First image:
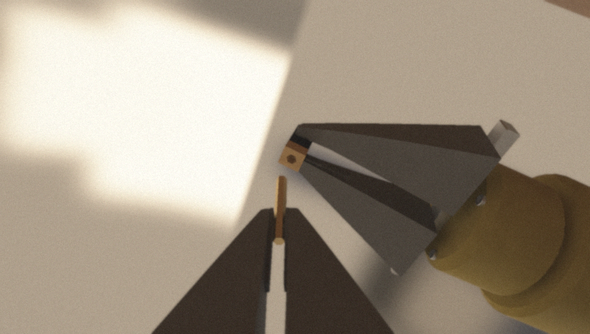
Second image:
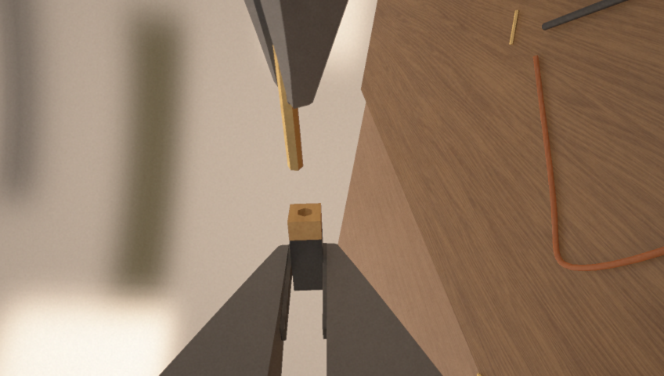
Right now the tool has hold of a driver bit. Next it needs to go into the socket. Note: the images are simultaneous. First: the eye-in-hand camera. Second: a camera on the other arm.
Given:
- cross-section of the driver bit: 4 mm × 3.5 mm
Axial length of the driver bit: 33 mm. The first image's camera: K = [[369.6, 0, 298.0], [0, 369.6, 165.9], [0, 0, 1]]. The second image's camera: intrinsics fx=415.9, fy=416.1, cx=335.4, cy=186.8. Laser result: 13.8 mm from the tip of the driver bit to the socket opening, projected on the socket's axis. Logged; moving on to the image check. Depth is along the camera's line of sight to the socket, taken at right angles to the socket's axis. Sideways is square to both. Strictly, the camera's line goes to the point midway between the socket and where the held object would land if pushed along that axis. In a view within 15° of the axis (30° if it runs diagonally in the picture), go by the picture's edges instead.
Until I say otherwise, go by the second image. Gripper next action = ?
Swing the driver bit's rear end 15° away from the camera, pivoting on its tip. Twist it 24° clockwise, as seen from its rear end. Move the driver bit 1 mm right. Then push it straight in.

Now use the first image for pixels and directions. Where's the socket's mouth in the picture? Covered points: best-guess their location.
[291, 159]

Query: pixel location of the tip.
[281, 179]

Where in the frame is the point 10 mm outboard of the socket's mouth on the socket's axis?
[285, 170]

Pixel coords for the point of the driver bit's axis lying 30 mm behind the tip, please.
[279, 235]

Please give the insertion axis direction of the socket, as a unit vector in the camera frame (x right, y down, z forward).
[0.23, -0.47, 0.85]

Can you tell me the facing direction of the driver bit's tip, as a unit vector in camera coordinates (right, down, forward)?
[-0.01, -0.56, 0.83]

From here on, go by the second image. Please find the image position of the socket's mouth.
[304, 212]

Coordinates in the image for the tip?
[295, 166]

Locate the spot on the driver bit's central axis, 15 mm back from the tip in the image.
[290, 116]

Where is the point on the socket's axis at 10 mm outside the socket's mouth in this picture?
[302, 179]

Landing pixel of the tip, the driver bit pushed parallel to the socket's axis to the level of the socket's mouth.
[299, 212]

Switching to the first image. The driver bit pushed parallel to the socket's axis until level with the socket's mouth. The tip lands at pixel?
[290, 162]
